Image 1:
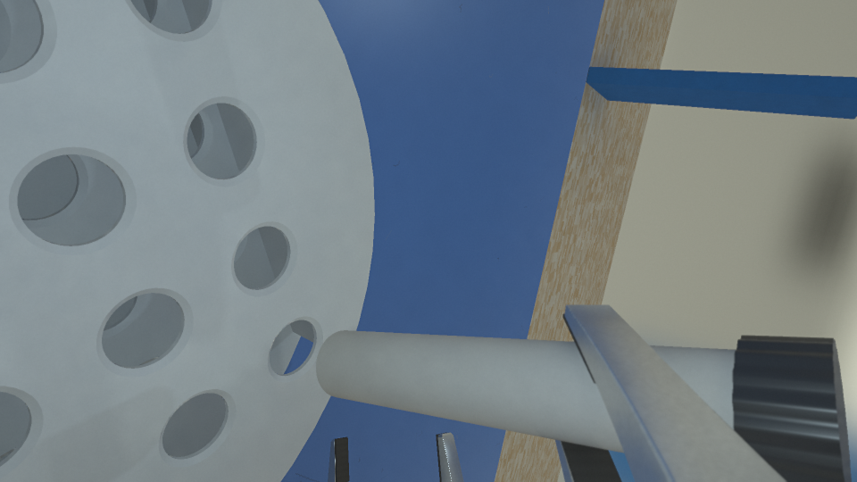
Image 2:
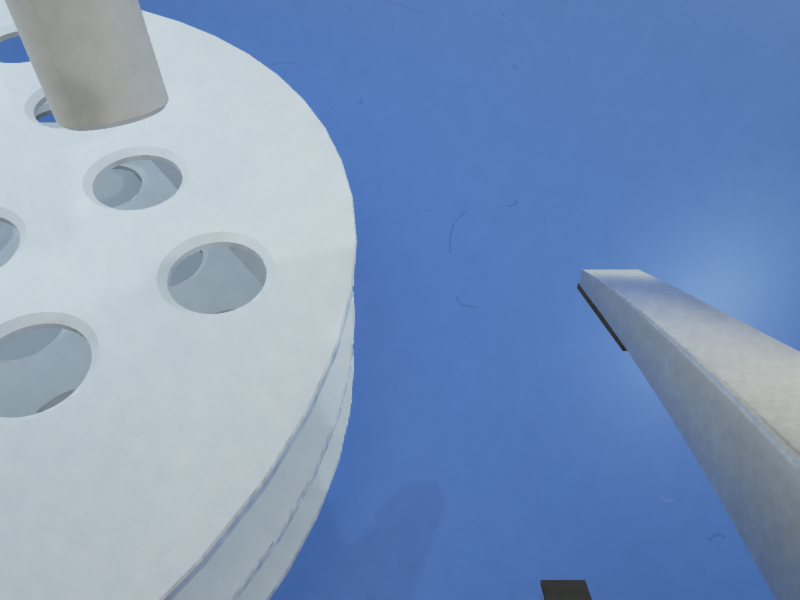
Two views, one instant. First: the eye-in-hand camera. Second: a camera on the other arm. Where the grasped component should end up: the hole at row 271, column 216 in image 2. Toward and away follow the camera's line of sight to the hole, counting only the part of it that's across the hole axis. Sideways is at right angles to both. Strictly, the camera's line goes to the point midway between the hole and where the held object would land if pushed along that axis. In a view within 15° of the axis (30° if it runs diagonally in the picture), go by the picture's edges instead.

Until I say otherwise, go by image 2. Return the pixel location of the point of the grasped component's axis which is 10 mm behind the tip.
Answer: (94, 56)
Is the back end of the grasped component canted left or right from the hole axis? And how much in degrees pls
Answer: Left, 2 deg
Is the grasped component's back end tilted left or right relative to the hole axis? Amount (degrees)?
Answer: Left, 2 deg
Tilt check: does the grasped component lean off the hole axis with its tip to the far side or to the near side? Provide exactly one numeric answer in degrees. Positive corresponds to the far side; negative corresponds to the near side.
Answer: -20
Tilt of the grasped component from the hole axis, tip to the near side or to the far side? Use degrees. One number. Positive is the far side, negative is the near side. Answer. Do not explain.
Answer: -20
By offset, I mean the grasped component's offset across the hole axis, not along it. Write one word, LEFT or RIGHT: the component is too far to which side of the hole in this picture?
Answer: LEFT
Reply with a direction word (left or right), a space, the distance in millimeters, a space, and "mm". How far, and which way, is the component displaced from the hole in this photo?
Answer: left 9.7 mm
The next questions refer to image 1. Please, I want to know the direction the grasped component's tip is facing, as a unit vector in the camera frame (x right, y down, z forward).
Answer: [-0.75, 0.09, 0.66]
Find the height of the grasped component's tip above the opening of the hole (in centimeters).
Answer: 3.23 cm
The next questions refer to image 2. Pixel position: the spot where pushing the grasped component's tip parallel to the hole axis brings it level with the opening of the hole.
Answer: (158, 242)
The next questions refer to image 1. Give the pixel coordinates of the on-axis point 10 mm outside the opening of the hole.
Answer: (315, 359)
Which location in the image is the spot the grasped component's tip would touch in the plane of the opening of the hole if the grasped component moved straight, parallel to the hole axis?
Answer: (272, 326)
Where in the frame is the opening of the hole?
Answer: (296, 349)
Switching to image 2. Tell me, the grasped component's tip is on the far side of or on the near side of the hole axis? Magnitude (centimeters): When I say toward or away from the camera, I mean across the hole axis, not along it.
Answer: Far side, 1.27 cm
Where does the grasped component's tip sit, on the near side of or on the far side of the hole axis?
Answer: Far side
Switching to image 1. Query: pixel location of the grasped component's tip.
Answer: (340, 363)
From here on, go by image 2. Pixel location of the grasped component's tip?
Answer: (115, 114)
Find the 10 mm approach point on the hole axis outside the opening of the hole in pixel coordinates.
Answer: (208, 238)
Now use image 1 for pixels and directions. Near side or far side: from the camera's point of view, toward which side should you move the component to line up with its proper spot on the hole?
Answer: Far side
